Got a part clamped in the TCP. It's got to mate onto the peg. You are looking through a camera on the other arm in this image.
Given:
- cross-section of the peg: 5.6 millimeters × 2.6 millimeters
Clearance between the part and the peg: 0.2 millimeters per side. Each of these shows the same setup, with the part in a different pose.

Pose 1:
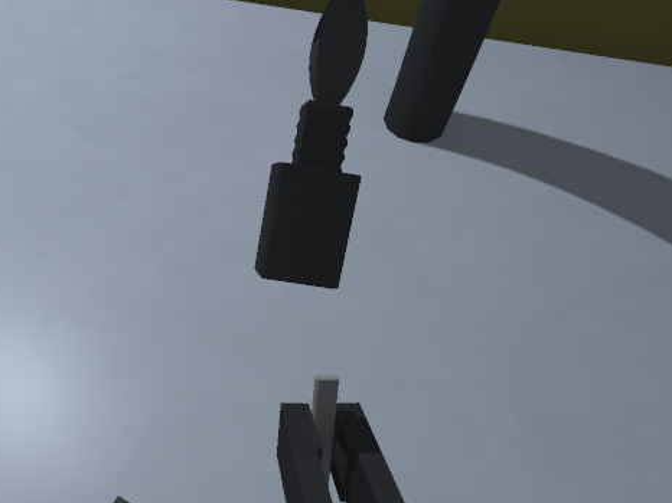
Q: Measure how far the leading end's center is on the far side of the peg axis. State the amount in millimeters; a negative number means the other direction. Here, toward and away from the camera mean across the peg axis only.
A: -8.3
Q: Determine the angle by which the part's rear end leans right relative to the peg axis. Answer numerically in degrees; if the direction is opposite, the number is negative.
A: 7
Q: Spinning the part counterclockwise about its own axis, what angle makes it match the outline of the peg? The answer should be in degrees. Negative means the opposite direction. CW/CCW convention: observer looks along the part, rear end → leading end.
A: 0
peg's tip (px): (326, 377)

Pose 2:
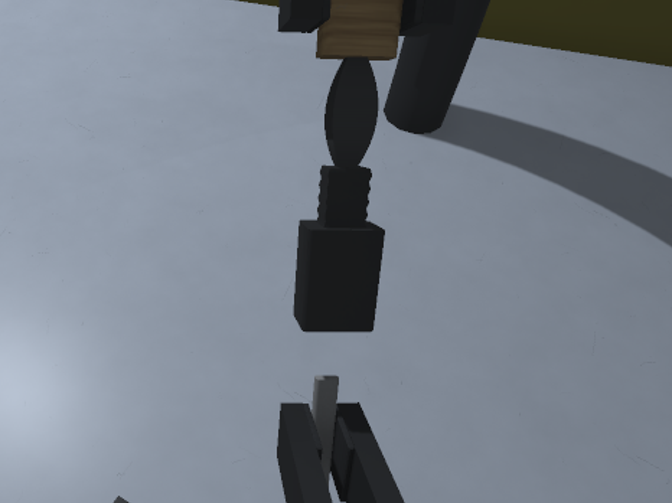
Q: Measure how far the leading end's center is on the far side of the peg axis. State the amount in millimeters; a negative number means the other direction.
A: 0.0
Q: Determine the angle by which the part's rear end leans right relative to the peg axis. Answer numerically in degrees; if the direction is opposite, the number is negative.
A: 0
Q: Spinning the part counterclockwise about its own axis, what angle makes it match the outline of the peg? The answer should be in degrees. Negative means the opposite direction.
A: 0
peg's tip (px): (326, 377)

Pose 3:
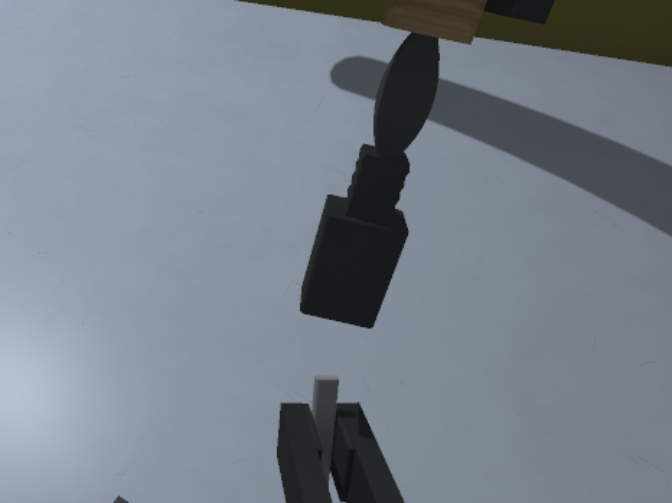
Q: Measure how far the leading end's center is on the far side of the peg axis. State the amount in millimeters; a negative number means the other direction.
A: -2.4
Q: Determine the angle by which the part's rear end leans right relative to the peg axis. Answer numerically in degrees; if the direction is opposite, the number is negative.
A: 11
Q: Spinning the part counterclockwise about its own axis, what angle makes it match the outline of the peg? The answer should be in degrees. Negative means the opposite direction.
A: 10
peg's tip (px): (326, 377)
